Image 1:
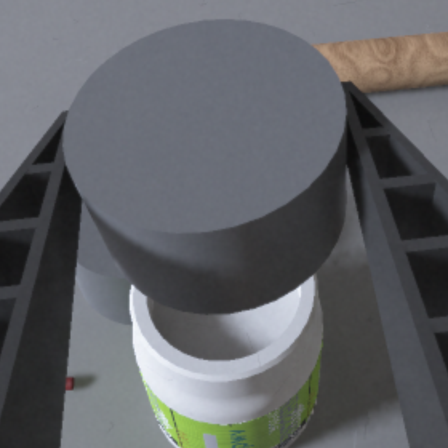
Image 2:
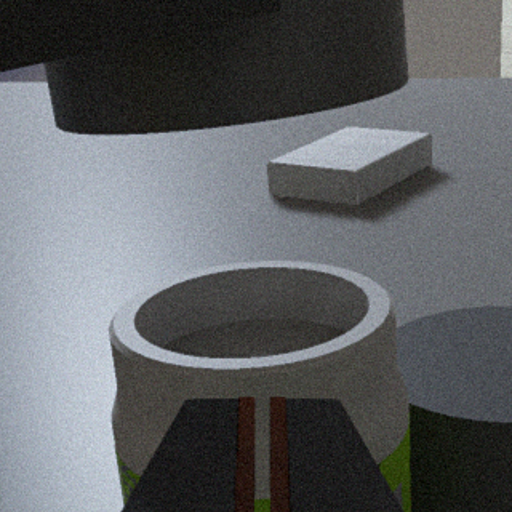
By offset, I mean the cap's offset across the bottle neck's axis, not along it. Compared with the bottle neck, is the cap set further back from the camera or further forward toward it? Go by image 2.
Further forward
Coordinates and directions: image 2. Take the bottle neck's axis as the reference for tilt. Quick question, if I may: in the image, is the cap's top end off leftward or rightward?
It is off 2° leftward.
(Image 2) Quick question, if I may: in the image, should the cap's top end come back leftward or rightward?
It should come back 2° rightward.
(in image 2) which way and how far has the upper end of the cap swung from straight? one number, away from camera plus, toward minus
+5°
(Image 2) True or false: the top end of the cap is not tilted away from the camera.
False
